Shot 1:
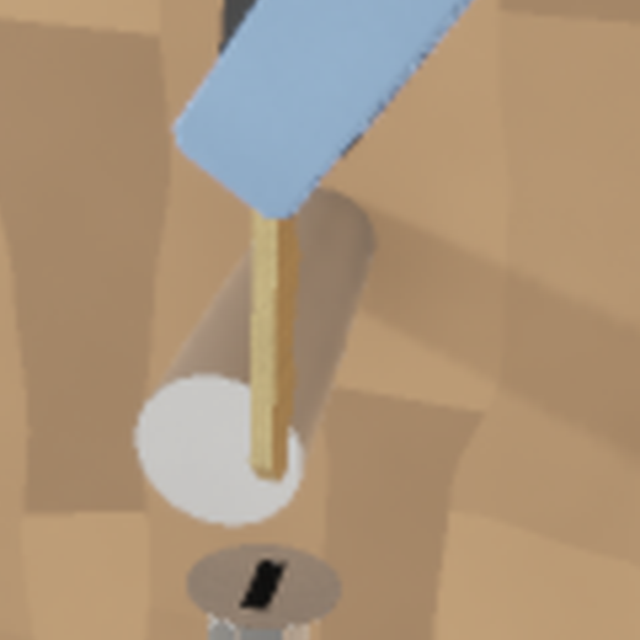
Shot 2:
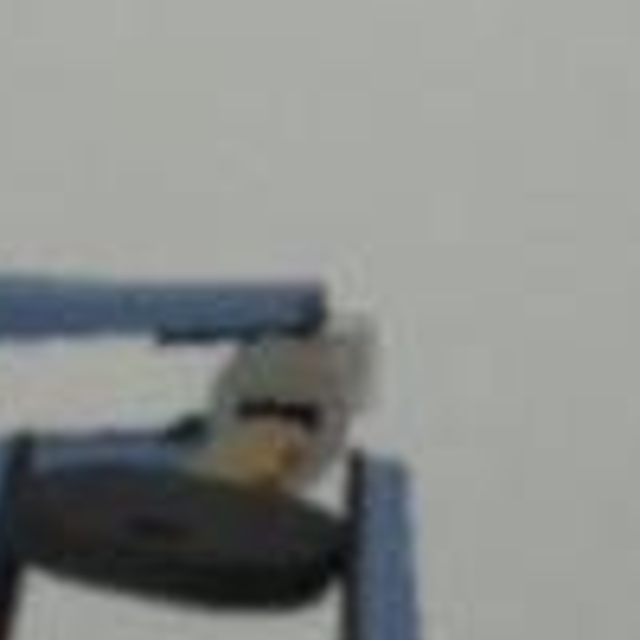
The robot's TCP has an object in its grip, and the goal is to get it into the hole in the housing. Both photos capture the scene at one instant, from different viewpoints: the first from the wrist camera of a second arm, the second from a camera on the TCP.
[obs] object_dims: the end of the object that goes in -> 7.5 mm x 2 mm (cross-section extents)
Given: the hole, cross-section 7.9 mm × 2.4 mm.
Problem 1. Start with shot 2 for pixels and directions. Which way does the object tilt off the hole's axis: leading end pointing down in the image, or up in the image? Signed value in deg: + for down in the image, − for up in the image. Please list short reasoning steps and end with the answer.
Leading end at (289, 435)
50 mm back along its center line: (134, 570)
If it were straight, that would be at (214, 596)
The difference has a component of 23.4 px up in the image
At about 17.87 px/mm, that's 23.4 / 17.87 = 1.3 mm
Its back end leans asin(1.3 / 50) = 1° that way, so its leading end points down in the image
=> 1

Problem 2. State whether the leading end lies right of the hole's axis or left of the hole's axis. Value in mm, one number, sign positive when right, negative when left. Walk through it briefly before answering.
Leading end at (289, 435), hole at (277, 415)
Gap along the axis ≈ 9.2 mm
Pushed straight in, it lands at (298, 414)
Its miss has a component of 21.0 px right
Scale that way ≈ 10.67 px/mm
Offset = 21.0 / 10.67 = 2.0 mm
=> 2.0

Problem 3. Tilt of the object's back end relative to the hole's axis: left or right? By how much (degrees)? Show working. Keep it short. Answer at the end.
Leading end at (289, 435)
50 mm back along its center line: (134, 570)
If it were straight, that would be at (214, 596)
The difference has a component of 80.8 px left
At about 15.54 px/mm, that's 80.8 / 15.54 = 5.2 mm
Its back end leans asin(5.2 / 50) = 6° that way, so its leading end points right
=> 6° left

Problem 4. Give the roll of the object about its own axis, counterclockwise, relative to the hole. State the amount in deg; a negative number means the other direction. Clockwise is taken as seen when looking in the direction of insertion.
-5
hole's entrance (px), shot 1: (263, 585)
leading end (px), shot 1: (273, 474)
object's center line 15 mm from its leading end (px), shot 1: (276, 315)
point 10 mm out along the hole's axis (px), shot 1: (271, 475)
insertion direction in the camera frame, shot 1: [-0.07, 0.99, 0.14]
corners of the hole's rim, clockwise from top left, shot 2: (236, 398), (320, 404), (319, 433), (235, 427)
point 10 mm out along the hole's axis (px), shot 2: (266, 438)
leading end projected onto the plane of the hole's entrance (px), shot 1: (266, 572)

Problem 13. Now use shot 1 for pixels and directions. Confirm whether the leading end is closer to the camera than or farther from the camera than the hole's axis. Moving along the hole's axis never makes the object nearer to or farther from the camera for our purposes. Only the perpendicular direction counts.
farther
